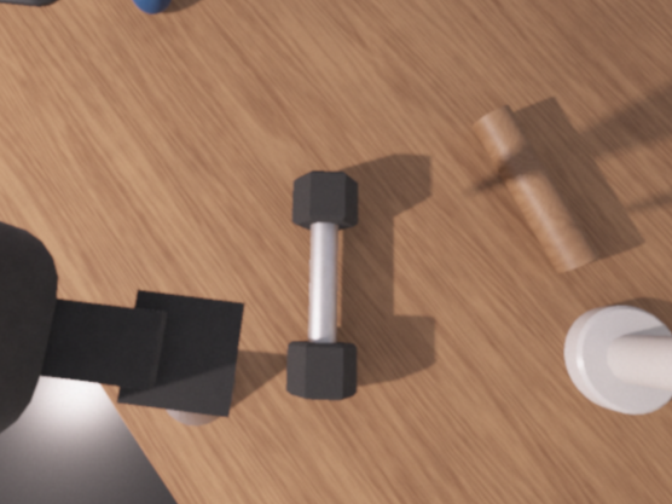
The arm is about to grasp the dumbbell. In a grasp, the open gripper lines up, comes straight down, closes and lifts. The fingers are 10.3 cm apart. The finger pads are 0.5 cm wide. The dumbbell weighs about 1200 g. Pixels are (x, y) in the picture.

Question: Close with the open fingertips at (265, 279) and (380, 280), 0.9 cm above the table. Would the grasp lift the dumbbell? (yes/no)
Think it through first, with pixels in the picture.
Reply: Way in: clear.
The fingers overlap it by 2.8 cm from their tips.
Width at the pads: 2.3 cm
Once gripped, the pads press on it head-on.
Weight: about 1200 g
Center of mass: (323, 282), 0.4 cm horizontally from the middle of where it's gripped
The pads can hold that.
Answer: yes
